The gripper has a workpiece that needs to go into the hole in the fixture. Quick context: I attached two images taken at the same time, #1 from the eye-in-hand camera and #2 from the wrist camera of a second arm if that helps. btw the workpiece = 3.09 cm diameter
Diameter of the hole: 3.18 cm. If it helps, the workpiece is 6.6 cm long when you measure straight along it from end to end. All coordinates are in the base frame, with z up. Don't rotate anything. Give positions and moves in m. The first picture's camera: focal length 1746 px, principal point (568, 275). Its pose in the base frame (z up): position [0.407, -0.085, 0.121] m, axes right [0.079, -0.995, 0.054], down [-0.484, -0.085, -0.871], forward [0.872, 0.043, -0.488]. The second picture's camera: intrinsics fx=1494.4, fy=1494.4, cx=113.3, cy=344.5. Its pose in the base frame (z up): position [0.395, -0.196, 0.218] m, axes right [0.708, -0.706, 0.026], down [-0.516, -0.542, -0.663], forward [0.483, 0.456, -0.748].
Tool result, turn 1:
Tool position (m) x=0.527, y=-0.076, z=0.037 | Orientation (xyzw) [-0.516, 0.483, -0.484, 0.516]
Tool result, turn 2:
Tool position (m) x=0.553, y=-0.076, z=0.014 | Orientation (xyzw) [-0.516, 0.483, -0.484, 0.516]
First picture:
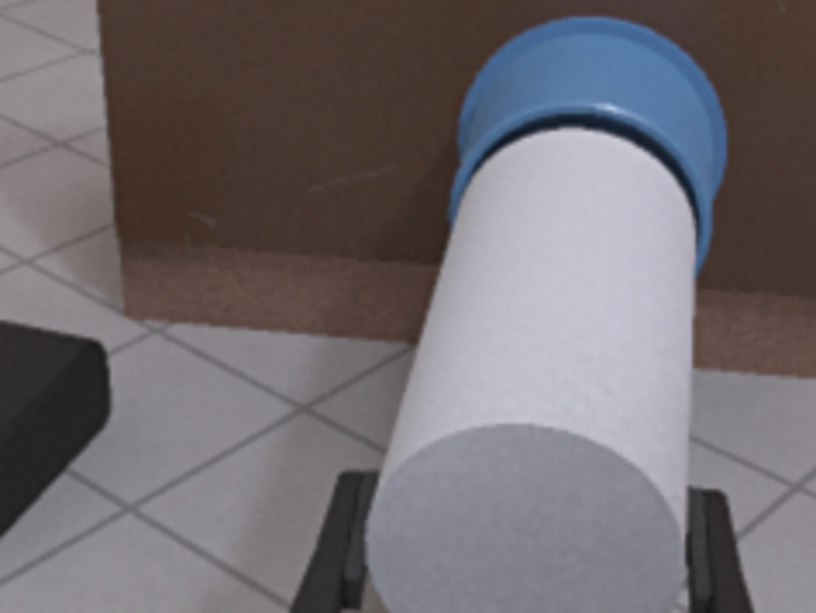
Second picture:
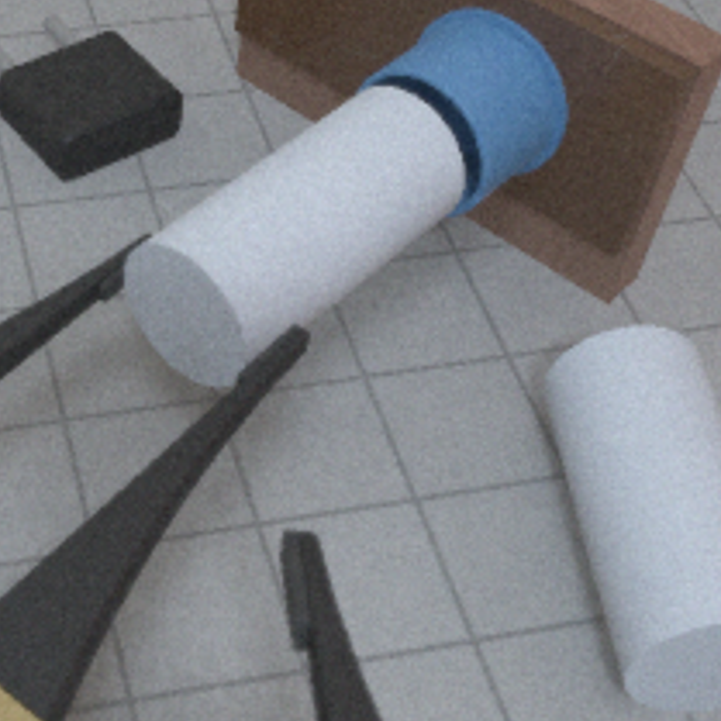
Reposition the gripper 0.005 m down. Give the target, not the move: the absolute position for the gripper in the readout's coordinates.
x=0.553, y=-0.076, z=0.009

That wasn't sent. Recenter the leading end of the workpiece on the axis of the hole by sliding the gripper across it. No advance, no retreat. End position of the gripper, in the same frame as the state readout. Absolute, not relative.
x=0.553, y=-0.076, z=0.014
